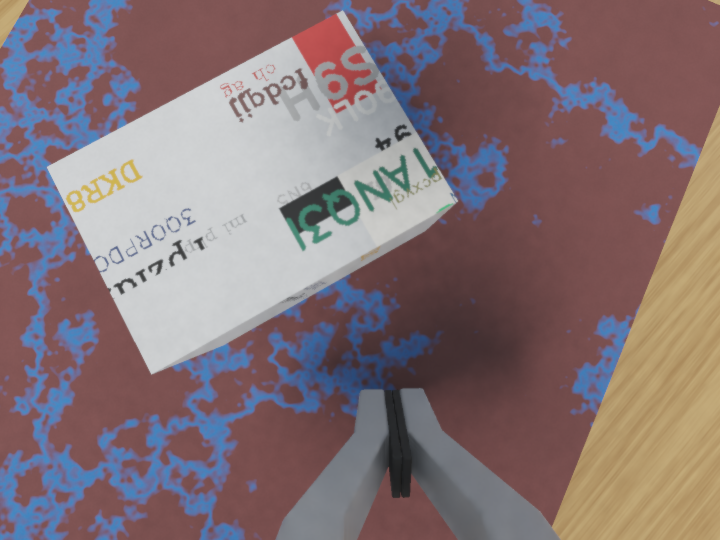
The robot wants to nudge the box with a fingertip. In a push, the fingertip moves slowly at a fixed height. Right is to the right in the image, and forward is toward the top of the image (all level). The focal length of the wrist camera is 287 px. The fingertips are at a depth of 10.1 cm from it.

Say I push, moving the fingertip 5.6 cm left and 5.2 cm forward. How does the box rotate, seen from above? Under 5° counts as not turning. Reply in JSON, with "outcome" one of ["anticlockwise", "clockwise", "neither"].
{"outcome": "clockwise"}

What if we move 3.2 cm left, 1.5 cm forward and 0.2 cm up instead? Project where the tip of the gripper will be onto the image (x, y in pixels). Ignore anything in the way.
(300, 364)
